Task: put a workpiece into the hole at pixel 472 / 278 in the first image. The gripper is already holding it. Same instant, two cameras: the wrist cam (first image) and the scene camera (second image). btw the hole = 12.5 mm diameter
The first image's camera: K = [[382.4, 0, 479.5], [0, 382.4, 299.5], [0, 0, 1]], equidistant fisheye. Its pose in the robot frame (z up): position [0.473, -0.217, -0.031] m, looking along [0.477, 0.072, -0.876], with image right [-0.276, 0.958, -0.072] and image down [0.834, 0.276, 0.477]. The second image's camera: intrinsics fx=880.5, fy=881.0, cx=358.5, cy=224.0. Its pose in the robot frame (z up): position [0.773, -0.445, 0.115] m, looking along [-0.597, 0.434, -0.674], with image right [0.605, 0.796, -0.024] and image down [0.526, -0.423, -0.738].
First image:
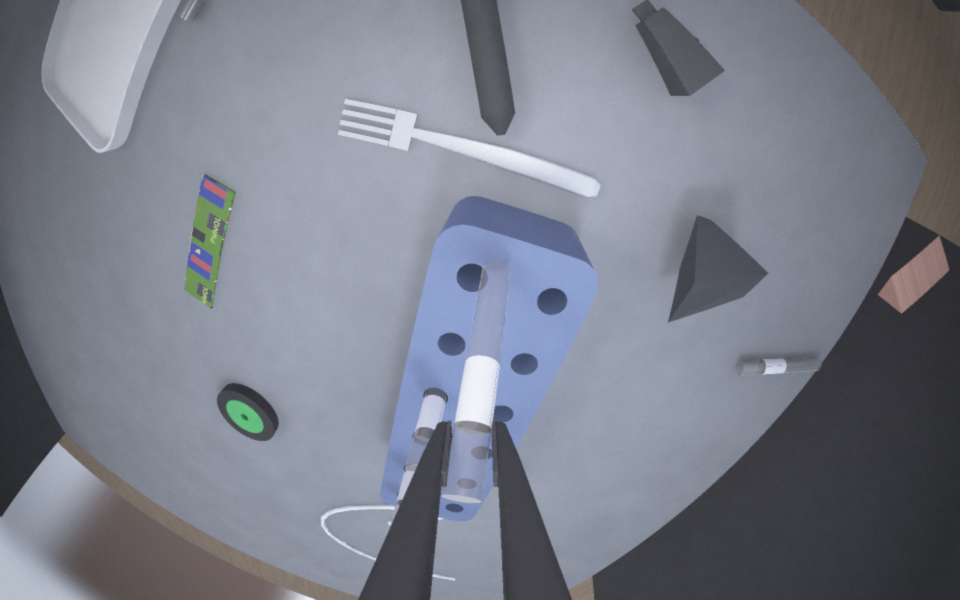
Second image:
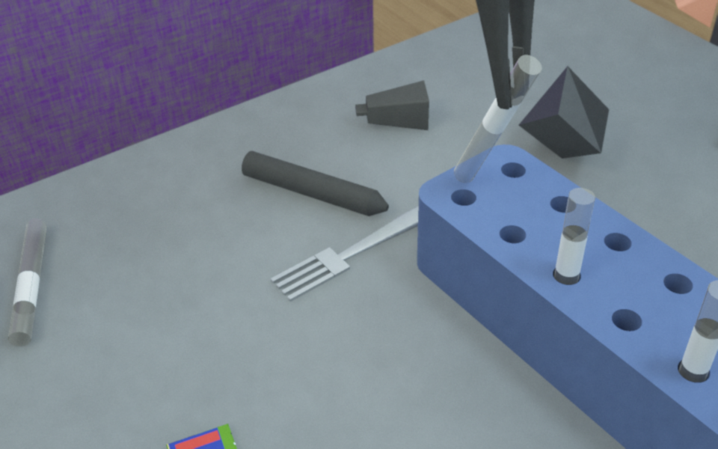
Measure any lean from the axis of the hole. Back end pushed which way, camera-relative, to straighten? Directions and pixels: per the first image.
Toward the camera.

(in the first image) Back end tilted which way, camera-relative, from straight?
Away from the camera.

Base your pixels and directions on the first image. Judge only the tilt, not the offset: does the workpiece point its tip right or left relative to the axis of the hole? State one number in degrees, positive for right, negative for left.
1

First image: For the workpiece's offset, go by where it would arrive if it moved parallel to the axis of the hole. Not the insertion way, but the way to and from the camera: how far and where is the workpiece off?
8 mm too close to the camera

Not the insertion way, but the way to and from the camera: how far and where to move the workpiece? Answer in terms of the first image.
8 mm farther from the camera
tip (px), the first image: [497, 268]
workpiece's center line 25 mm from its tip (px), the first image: [489, 321]
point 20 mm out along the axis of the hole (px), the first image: [466, 302]
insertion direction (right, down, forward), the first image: [0.07, -0.48, 0.88]
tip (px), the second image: [463, 174]
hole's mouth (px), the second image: [463, 197]
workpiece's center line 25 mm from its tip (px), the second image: [480, 145]
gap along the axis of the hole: 5 mm
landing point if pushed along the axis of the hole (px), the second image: [462, 181]
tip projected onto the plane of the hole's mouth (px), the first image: [497, 263]
